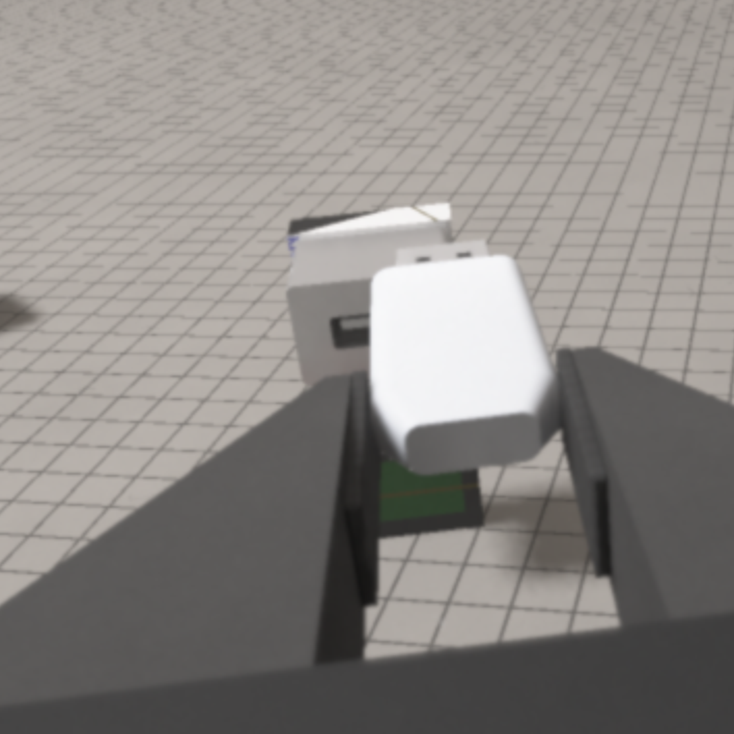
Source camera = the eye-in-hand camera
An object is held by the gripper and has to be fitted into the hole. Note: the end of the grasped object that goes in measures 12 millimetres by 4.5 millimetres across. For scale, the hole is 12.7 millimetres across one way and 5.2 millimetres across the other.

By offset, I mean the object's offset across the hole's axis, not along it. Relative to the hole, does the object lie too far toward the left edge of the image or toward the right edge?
It lies too far toward the right edge.
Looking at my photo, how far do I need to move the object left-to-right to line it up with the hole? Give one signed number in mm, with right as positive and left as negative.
-9.7 mm
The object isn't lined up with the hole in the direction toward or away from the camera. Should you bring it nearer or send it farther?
Farther
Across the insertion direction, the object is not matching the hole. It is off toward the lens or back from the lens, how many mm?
Toward the lens, 14.3 mm.
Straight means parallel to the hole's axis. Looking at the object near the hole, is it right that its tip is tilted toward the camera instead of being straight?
No
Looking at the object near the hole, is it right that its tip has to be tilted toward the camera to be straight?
Yes
